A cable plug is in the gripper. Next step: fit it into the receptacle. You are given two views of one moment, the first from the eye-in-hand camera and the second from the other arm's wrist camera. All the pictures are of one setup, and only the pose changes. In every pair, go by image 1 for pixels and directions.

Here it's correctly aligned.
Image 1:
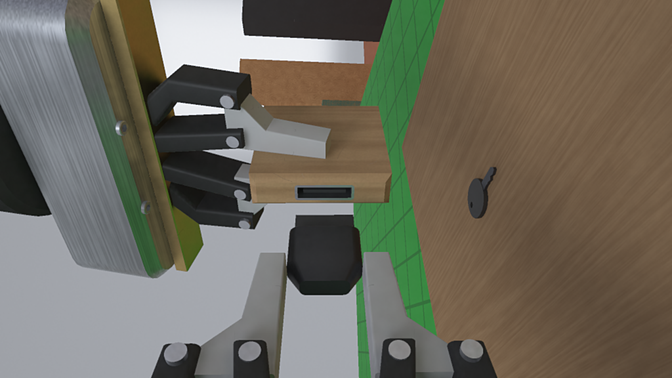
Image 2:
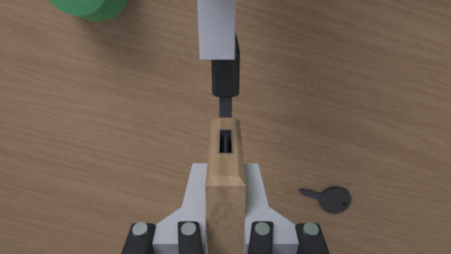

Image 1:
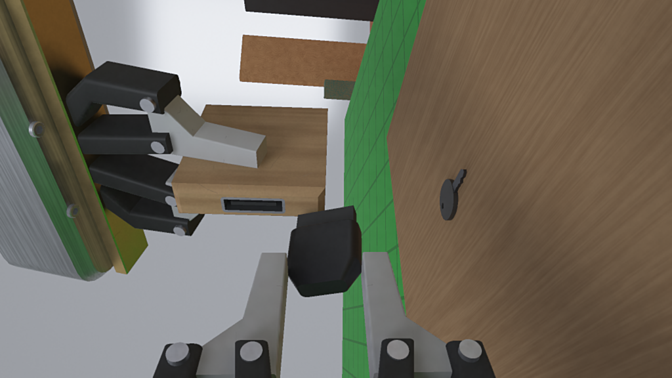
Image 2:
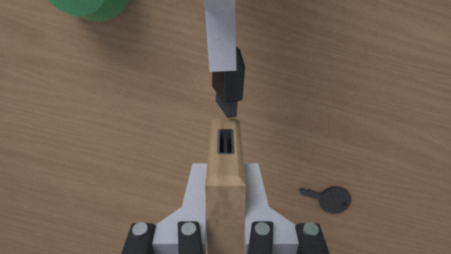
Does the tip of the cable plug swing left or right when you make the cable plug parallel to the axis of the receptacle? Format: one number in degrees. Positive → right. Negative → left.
-1.1
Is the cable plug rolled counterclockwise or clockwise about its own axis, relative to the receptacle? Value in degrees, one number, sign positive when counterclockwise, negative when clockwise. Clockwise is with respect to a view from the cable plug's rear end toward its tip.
17.4
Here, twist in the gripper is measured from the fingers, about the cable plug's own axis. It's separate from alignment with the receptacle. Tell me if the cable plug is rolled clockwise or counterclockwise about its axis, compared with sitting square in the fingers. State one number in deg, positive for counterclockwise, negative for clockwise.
16.3
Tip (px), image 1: (327, 214)
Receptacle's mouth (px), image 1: (253, 205)
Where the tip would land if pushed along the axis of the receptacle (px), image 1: (327, 207)

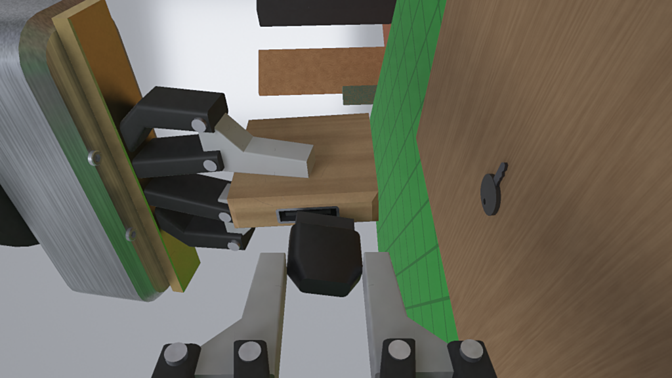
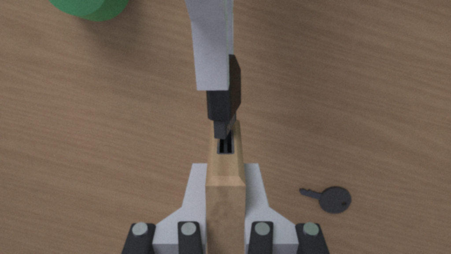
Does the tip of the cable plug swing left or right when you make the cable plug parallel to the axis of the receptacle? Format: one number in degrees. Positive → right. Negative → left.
0.8
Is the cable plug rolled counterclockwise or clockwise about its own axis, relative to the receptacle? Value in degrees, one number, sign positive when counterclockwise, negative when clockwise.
-15.1
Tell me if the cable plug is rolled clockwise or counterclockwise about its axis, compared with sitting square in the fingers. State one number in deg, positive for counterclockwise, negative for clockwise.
-10.8
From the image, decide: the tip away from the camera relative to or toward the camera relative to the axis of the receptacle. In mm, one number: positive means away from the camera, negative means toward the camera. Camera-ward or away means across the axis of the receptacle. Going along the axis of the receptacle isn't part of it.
-0.5
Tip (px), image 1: (324, 219)
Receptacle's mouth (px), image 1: (308, 214)
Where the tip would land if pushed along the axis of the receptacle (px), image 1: (324, 214)

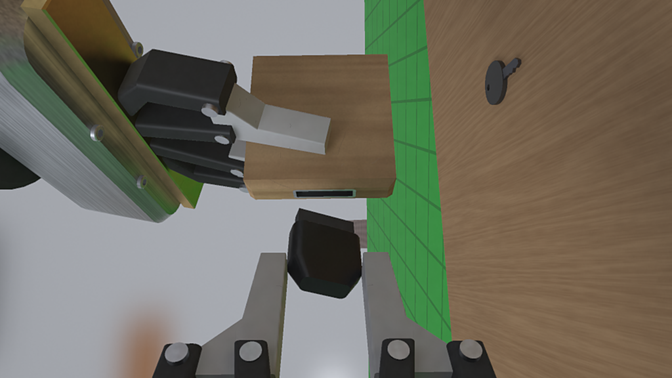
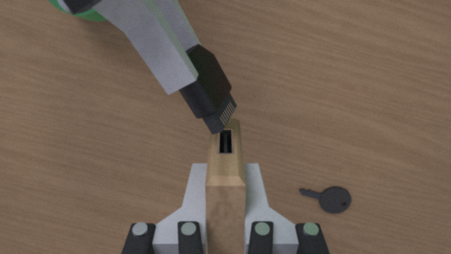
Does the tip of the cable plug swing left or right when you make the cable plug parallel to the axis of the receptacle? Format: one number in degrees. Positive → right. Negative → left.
0.1
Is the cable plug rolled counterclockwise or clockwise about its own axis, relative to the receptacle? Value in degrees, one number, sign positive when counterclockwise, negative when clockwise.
-20.9
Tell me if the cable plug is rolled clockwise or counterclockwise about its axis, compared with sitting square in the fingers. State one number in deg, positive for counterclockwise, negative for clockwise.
-19.2
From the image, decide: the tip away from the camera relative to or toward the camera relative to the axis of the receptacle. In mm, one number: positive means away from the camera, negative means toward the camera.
0.0
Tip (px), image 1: (324, 219)
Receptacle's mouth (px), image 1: (324, 193)
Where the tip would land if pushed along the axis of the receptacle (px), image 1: (324, 193)

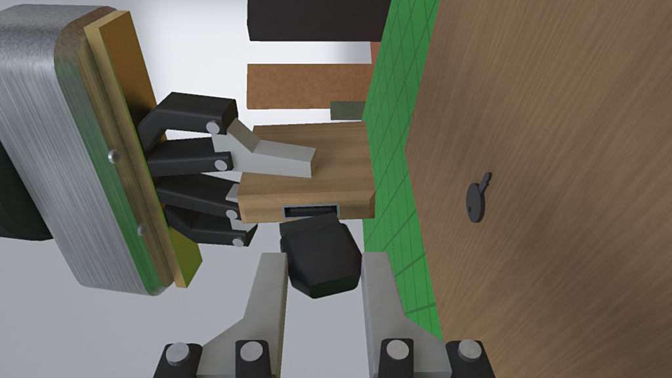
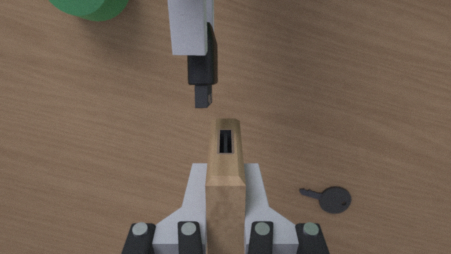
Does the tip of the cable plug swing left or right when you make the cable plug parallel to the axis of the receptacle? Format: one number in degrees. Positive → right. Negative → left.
16.4
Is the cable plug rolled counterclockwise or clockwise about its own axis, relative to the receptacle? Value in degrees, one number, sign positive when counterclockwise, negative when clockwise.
-2.6
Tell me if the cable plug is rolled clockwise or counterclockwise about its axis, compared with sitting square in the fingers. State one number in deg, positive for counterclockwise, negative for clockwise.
0.2
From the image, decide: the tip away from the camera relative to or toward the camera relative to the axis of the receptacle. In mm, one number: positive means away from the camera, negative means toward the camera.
-7.6
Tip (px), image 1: (307, 222)
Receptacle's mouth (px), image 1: (310, 211)
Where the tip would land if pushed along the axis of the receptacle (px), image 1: (308, 193)

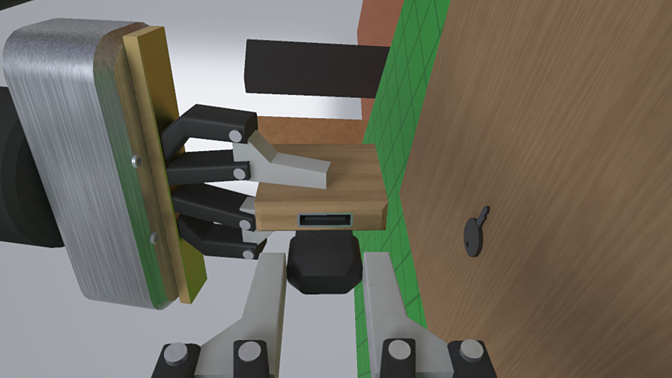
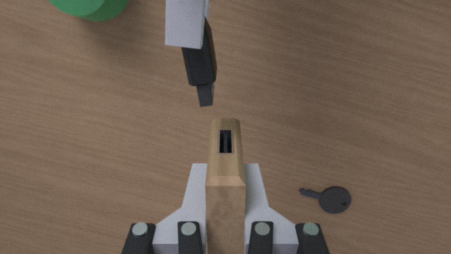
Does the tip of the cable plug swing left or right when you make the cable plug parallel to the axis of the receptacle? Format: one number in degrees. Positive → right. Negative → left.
0.3
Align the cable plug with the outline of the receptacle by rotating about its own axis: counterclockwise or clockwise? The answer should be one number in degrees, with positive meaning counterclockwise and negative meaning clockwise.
0.0
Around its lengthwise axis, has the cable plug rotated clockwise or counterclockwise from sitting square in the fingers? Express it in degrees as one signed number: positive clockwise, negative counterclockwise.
-0.1
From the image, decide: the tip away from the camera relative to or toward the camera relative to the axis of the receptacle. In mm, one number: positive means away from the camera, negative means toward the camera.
-6.3
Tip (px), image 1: (324, 235)
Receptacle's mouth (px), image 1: (325, 220)
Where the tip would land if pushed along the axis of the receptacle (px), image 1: (323, 205)
